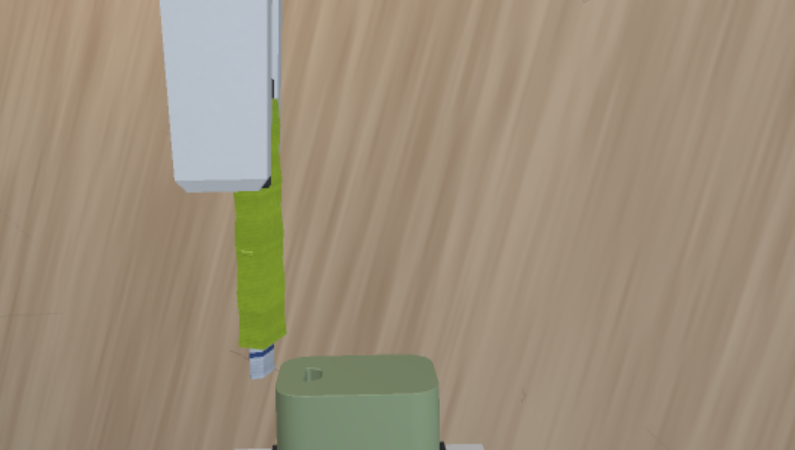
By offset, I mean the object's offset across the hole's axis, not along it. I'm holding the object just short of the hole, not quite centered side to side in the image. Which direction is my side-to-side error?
Leftward.
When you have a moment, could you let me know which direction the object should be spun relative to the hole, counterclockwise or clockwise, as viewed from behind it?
Counterclockwise
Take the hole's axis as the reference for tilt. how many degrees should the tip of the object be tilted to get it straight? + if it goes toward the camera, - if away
+4°
